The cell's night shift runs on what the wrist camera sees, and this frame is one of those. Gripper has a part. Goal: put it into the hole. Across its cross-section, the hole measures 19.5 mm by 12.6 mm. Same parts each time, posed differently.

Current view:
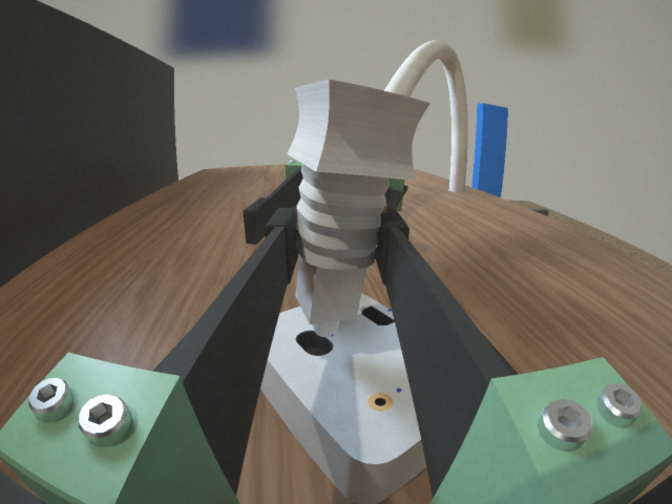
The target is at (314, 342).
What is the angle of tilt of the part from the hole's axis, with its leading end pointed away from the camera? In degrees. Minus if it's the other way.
3

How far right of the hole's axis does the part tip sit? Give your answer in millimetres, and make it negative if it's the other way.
3.6

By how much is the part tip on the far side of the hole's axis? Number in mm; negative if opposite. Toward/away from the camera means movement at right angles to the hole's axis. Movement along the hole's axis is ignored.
-5.8

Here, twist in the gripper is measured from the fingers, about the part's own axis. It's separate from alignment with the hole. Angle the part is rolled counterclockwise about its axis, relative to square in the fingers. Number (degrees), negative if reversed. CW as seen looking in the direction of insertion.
22
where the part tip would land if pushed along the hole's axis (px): (322, 350)

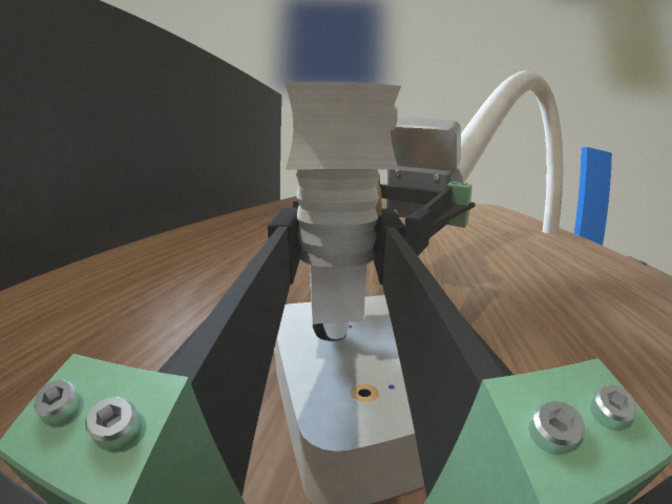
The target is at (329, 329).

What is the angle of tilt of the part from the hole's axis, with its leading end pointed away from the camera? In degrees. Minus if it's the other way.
7

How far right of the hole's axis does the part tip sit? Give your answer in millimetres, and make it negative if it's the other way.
2.8

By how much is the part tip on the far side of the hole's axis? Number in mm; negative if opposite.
-7.1

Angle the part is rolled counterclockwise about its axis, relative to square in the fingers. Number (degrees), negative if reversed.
6
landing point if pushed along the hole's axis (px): (335, 337)

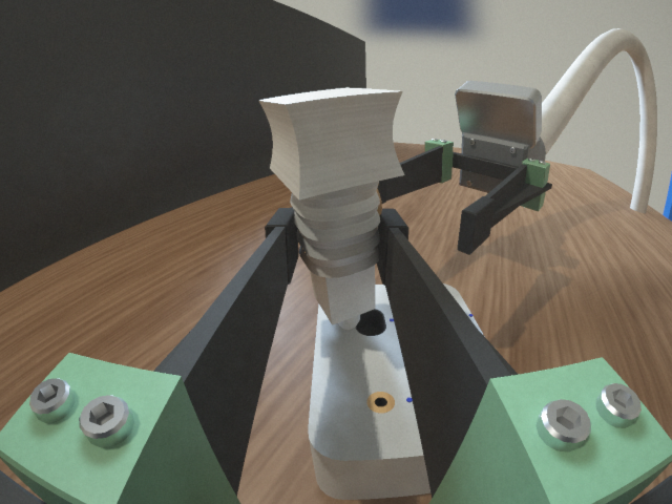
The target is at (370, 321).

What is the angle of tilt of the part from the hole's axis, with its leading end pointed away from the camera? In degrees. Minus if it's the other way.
8

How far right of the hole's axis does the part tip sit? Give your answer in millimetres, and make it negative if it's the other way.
-10.9

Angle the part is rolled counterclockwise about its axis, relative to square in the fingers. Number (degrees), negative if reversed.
24
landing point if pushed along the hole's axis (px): (345, 321)

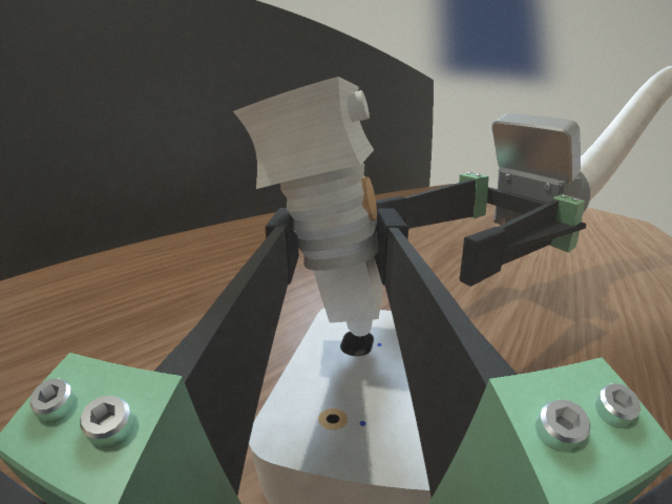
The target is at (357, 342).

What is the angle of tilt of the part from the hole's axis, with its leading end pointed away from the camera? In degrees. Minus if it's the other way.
6

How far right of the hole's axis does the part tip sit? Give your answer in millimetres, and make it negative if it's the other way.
1.8

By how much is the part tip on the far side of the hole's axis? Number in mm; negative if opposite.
0.3

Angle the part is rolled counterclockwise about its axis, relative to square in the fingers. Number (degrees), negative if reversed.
-12
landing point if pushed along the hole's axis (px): (361, 342)

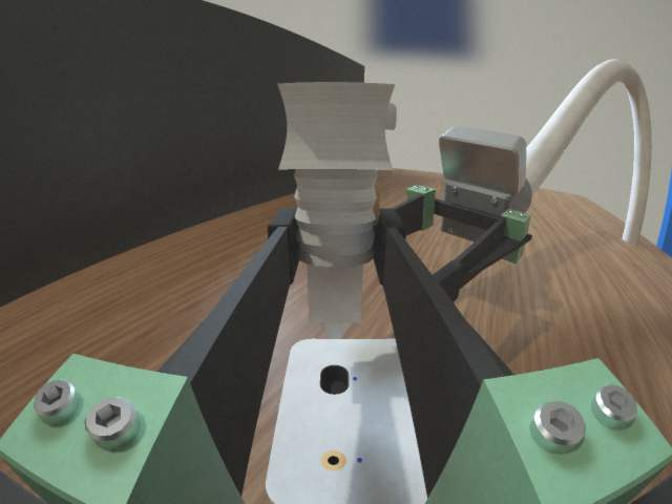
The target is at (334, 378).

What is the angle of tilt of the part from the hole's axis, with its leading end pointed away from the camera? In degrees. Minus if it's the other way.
0

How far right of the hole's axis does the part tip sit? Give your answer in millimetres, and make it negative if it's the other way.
0.0

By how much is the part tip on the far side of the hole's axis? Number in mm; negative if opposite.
0.0

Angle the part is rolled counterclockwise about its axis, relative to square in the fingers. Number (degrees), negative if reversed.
0
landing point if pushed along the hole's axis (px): (334, 378)

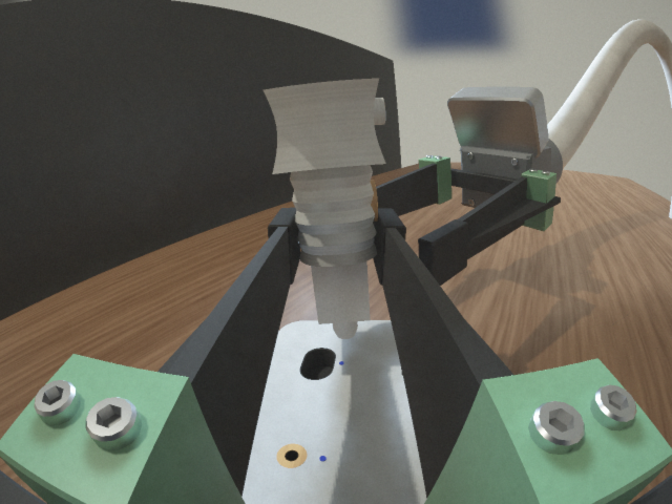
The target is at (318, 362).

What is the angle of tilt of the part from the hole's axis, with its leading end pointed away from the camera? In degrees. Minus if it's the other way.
0

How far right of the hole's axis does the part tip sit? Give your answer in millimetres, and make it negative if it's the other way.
13.0

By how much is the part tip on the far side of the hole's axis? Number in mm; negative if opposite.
9.2

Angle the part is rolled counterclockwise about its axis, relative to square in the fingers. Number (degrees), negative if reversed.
0
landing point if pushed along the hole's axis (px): (347, 345)

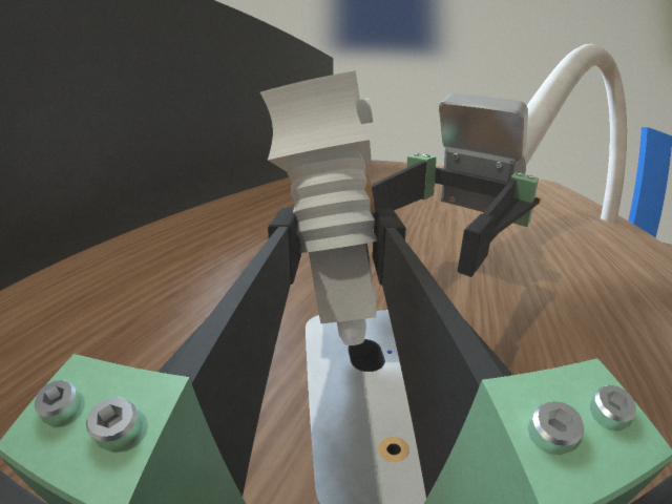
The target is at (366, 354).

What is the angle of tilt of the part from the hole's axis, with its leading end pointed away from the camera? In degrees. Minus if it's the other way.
-18

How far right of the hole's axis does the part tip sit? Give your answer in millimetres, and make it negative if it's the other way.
-4.9

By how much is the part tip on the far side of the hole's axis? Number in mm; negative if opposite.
-1.2

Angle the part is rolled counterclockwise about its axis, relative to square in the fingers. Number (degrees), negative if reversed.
-7
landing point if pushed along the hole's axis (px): (353, 355)

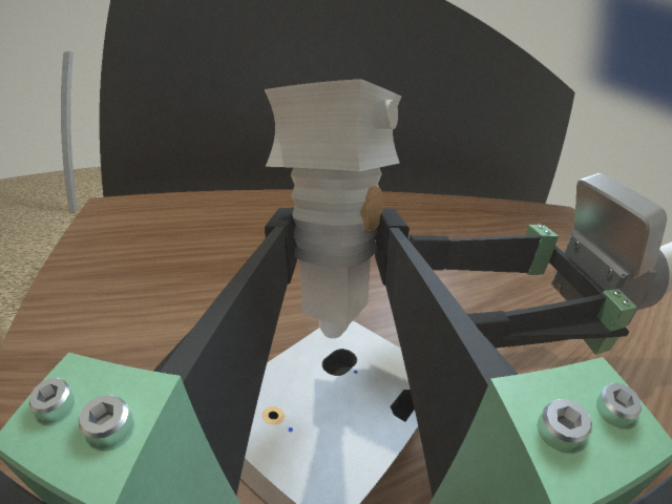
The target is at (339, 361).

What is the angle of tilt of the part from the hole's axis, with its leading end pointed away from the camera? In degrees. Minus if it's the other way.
-4

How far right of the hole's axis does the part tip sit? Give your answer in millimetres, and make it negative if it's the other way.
-5.0

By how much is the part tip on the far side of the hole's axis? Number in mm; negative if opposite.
-8.2

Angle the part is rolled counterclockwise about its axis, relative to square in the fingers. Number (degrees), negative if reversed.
-28
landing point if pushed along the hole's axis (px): (327, 371)
